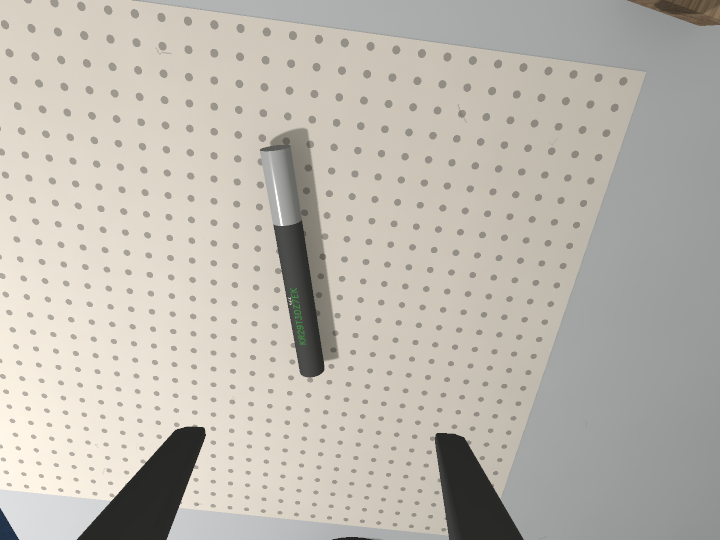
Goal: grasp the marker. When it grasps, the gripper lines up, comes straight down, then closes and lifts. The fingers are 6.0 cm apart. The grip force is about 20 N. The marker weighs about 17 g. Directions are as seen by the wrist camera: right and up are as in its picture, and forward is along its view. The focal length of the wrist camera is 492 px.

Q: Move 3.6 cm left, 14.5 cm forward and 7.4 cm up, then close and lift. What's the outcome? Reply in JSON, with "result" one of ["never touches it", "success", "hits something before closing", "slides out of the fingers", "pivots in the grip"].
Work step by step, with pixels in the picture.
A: Open fingertips: [222, 212] and [330, 215]
Their height above the table: 0.6 cm
Way in: clear.
The fingers overlap it by 1.0 cm from their tips.
Width at the pads: 1.6 cm
Once gripped, the pads press on it about 10° from head-on.
Weight: about 17 g
Center of mass: [295, 269], 3.2 cm horizontally from the middle of where it's gripped
The pads can hold that.
Answer: {"result": "success"}

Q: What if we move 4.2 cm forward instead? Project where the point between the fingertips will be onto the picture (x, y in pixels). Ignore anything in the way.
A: [329, 394]
